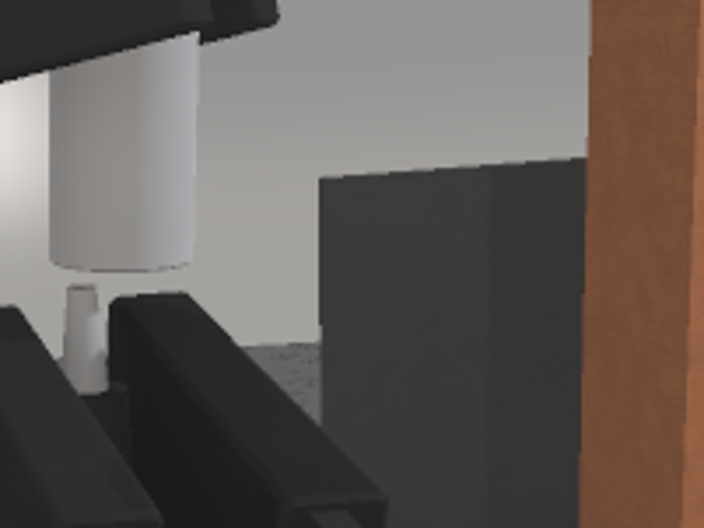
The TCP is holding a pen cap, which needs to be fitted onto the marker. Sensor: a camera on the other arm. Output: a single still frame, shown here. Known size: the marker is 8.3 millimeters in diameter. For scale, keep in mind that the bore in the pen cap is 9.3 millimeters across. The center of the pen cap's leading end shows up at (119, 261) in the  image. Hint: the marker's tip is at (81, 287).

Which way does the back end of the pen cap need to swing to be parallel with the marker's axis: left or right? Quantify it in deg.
2° left
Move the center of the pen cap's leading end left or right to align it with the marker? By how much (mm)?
3 mm left
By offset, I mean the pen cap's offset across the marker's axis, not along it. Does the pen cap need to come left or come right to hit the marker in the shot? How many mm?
Left, 3 mm
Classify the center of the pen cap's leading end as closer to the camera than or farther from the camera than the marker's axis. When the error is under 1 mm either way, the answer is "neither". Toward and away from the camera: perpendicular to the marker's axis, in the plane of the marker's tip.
Farther
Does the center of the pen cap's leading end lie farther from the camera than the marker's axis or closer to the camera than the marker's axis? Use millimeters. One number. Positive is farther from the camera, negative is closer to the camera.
2
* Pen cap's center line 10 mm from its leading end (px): (121, 147)
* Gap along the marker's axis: 2 mm
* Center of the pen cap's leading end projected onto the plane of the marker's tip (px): (120, 280)
